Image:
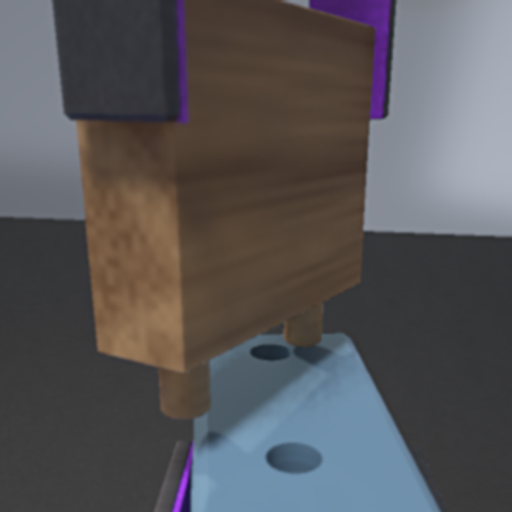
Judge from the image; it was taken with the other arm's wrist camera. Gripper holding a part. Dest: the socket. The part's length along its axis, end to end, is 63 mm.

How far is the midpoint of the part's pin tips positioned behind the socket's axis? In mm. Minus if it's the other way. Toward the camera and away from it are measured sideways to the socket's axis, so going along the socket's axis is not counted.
6

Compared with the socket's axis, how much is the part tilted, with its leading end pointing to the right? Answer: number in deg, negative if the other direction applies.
1

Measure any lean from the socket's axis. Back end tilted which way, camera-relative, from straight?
Away from the camera.

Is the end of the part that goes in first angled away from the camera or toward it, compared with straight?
toward

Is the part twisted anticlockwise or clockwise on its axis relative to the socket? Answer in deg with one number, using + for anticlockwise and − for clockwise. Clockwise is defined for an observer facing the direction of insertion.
-36

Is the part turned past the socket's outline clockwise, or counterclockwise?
clockwise

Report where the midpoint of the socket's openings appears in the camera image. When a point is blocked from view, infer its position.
(280, 396)

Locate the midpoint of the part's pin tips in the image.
(252, 371)

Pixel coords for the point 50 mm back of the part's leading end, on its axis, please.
(251, 93)

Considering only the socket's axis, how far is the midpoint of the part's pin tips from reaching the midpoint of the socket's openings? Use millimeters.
3 mm

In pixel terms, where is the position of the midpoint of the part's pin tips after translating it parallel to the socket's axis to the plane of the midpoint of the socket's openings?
(252, 383)

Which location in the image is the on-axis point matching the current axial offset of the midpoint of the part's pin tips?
(280, 384)
